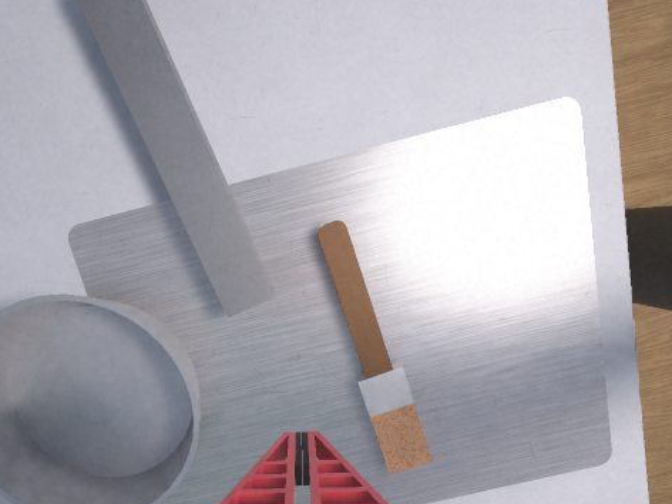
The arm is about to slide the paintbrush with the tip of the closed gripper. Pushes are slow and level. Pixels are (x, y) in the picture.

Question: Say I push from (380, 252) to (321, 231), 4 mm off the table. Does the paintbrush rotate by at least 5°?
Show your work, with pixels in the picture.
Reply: In the picture, it goes mostly left.
The center of mass is at (376, 365).
The push's line passes above the center of mass.
Pushing left, above the center of mass, turns it counterclockwise.
Answer: Yes.
